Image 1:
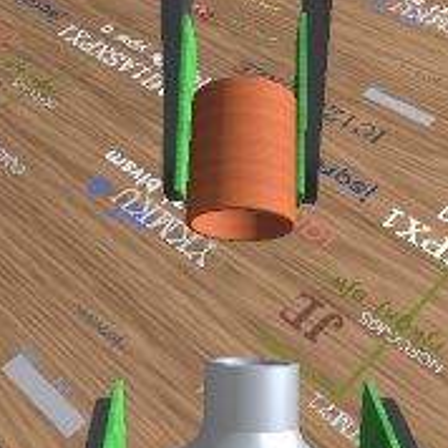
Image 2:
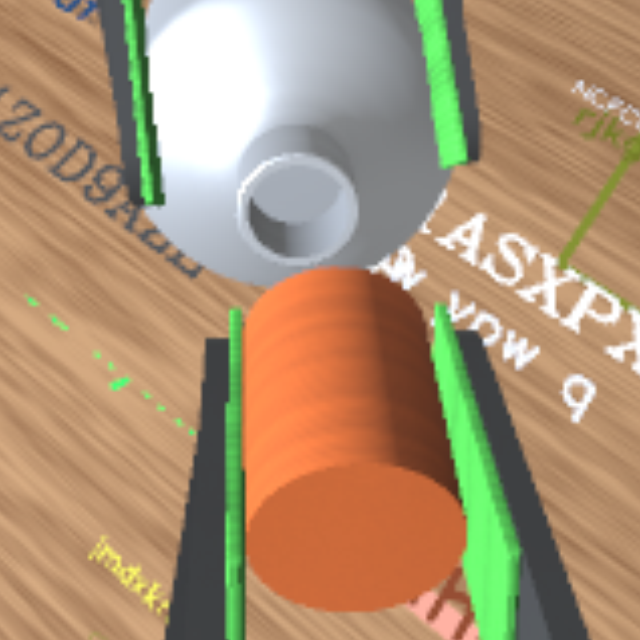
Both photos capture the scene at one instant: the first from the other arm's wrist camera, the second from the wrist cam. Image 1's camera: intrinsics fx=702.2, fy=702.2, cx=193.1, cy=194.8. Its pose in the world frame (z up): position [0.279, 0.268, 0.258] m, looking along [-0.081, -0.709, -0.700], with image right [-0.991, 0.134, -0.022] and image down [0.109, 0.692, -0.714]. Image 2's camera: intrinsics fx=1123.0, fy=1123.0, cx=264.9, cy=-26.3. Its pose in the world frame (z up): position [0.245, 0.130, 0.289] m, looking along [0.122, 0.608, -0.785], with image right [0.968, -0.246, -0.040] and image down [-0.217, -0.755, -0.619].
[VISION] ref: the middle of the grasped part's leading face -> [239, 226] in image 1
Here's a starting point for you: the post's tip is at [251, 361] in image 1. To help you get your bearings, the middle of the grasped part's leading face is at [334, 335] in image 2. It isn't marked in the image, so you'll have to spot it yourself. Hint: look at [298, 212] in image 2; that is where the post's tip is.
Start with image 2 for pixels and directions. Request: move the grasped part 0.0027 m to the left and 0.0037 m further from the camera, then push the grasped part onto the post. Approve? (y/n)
No. That move goes the wrong way. Swing the grasped part's tail end 12.0 degrees nearer to the camera, pivoting on its leading end. Move the grasped part 0.0027 m to the left and 0.0037 m nearer to the camera. Then push it straight on.
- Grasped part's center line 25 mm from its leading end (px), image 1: [243, 111]
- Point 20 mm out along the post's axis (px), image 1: [254, 253]
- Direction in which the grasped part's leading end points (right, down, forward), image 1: [-0.05, 0.94, -0.35]
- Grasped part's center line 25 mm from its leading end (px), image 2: [354, 523]
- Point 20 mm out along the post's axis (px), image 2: [306, 287]
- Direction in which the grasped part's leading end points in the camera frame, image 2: [-0.02, -0.45, 0.89]
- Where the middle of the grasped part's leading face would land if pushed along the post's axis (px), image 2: [320, 233]
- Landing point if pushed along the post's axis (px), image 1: [235, 359]
